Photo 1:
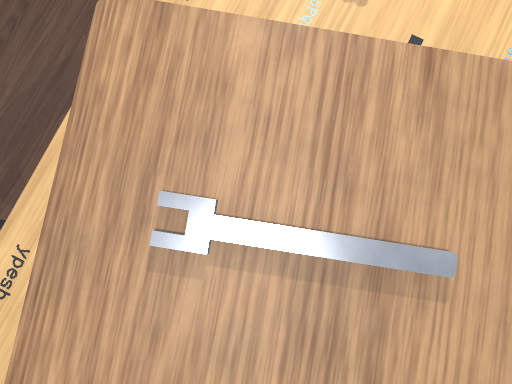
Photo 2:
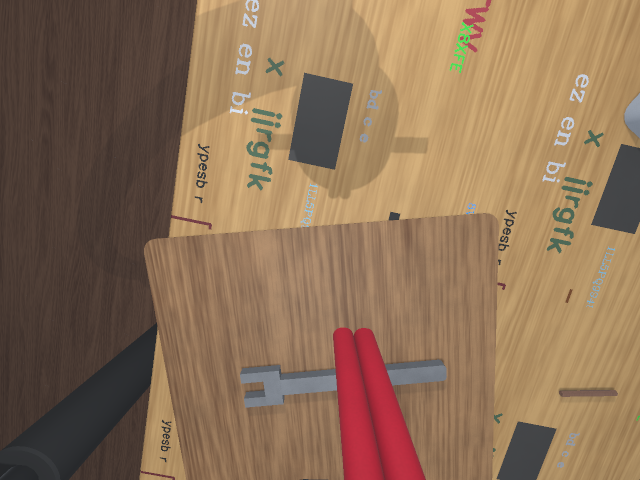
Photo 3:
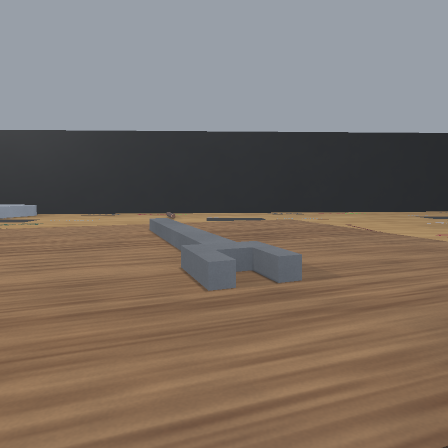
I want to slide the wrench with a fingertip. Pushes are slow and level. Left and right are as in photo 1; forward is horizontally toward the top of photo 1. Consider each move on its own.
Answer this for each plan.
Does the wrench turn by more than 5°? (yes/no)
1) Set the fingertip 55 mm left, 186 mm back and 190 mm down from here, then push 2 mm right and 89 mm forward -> yes
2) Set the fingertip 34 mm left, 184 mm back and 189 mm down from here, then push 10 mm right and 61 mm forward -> yes
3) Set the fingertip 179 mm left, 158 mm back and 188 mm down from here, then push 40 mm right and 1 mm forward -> no
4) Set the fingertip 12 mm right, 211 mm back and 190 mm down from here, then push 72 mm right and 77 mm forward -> yes
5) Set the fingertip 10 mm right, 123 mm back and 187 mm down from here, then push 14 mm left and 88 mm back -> yes
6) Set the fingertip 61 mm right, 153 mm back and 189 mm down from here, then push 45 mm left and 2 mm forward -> no
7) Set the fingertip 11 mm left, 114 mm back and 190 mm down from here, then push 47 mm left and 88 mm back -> yes
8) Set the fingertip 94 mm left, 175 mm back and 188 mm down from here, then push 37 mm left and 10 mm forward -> no
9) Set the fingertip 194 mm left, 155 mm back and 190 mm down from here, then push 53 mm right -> no
